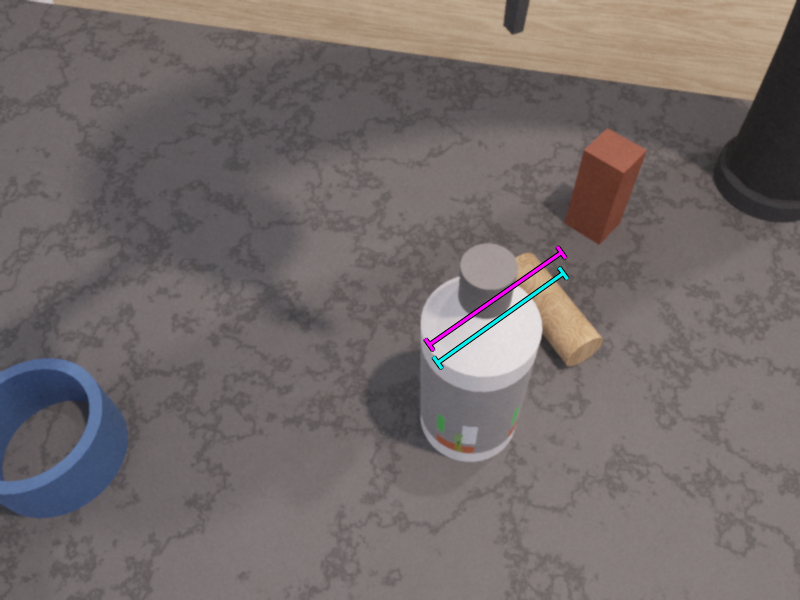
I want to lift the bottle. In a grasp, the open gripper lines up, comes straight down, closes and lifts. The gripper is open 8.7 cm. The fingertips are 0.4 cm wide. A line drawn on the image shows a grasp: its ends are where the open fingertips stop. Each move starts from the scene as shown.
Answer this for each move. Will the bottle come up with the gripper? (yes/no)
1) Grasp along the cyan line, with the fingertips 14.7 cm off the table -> no
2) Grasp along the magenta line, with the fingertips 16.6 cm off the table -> no
